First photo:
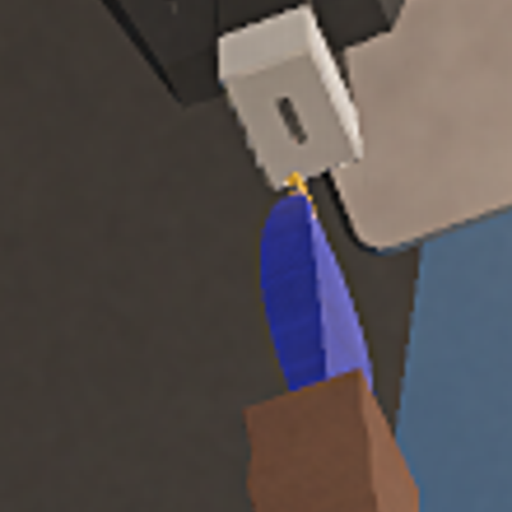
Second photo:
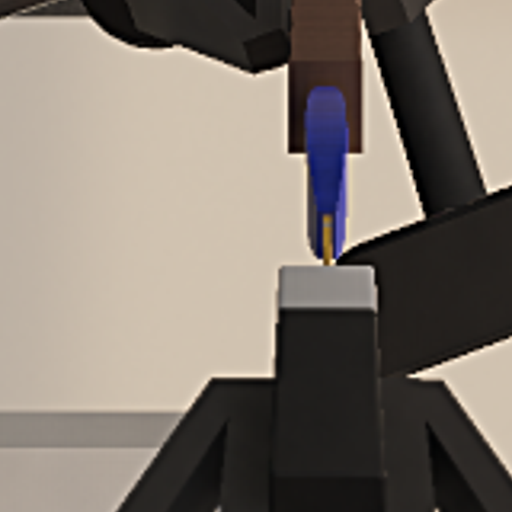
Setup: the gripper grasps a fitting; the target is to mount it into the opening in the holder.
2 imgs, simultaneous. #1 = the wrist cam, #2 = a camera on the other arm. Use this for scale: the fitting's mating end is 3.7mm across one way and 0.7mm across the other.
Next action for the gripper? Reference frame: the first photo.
It's lined up and straight, so slide it straight in.

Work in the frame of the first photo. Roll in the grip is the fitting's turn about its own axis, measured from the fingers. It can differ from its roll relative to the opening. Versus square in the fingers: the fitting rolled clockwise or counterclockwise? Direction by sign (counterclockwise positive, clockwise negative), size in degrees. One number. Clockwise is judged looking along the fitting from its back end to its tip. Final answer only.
19.0

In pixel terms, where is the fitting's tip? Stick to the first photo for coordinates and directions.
(299, 179)

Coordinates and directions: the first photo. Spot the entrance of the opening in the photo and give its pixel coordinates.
(291, 121)

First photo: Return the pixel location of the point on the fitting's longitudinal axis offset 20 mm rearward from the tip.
(318, 345)

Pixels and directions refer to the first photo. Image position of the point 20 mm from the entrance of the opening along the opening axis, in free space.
(310, 272)

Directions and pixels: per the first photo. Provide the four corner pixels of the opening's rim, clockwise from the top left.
(274, 101), (288, 96), (308, 140), (295, 145)

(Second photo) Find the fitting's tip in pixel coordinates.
(327, 267)

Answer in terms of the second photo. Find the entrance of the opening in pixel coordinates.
(326, 321)

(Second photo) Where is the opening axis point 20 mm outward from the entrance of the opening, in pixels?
(326, 200)

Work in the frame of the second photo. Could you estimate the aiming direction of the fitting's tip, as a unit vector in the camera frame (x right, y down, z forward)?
[-0.02, 0.28, -0.96]

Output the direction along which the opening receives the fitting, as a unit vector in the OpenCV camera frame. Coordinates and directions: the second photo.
[-0.02, 0.28, -0.96]

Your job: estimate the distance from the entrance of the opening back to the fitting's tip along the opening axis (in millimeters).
8

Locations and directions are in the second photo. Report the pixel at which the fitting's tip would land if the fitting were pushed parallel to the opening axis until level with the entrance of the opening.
(327, 323)

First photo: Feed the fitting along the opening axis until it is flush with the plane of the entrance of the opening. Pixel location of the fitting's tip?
(292, 119)
